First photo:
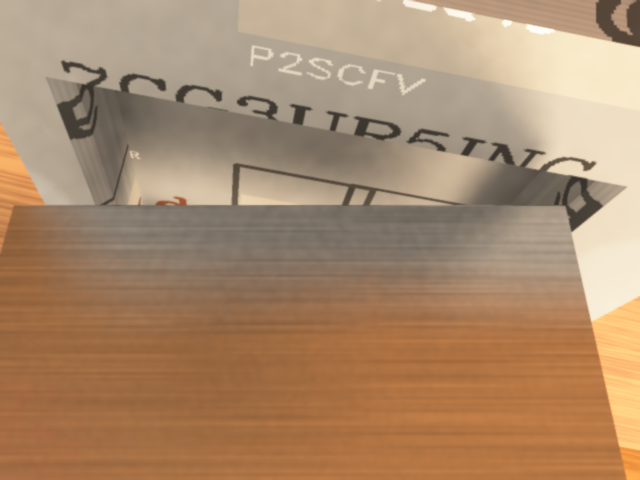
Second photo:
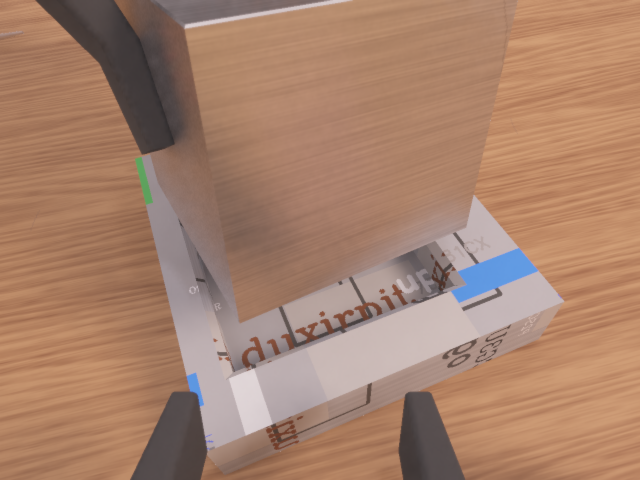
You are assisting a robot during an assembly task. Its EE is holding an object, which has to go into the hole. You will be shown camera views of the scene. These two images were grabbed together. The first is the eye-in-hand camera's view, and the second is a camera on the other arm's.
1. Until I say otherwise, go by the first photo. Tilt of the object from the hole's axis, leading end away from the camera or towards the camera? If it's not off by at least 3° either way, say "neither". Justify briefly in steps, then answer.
If it were straight, the object would be seen about 74° from end-on
It's seen about 64° from end-on
Its tail end leans 74 - 64 = 10° towards the camera, so its leading end points away from the camera
Final answer: Away
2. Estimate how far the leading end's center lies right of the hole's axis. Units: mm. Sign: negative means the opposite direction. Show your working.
Leading end at [297, 323], hole at [310, 241]
Gap along the axis ≈ 12.8 mm
Pushed straight in, it lands at [309, 240]
Its miss has a component of 0.6 px left
Scale that way ≈ 6.69 px/mm
Offset = 0.6 / 6.69 = 0.1 mm
Final answer: -0.1
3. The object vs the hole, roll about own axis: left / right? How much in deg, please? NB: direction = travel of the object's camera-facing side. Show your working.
Across its leading end, its midline runs from [89, 323] to [504, 323]
Matched to the hole, that would run from [83, 309] to [496, 335]
So it's rolled about 8° left
Final answer: 8° left
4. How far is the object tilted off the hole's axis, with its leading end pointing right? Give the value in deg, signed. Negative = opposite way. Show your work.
Leading end at [297, 323]
20 mm back along its center line: [294, 465]
If it were straight, that would be at [274, 468]
The difference has a component of 18.5 px right
At about 7.72 px/mm, that's 18.5 / 7.72 = 2.4 mm
Its tail end leans asin(2.4 / 20) = 7° that way, so its leading end points left
Final answer: -7
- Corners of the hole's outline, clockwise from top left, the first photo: [68, 91], [601, 191], [445, 325], [131, 271]
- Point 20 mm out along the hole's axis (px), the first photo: [290, 373]
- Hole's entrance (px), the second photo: [305, 235]
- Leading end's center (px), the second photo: [301, 204]
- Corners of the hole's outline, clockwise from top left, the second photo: [178, 197], [357, 141], [455, 281], [231, 369]
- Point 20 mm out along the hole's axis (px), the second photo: [299, 185]
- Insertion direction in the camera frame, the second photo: [0.05, 0.62, 0.79]
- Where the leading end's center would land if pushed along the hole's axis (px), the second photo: [304, 235]
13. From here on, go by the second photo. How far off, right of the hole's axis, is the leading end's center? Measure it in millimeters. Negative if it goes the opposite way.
-0.1
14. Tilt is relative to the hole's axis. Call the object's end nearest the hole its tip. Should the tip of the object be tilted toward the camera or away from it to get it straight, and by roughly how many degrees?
Away from the camera, 12°
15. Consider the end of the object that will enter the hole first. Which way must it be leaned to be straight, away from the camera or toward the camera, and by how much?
Away from the camera, 12°
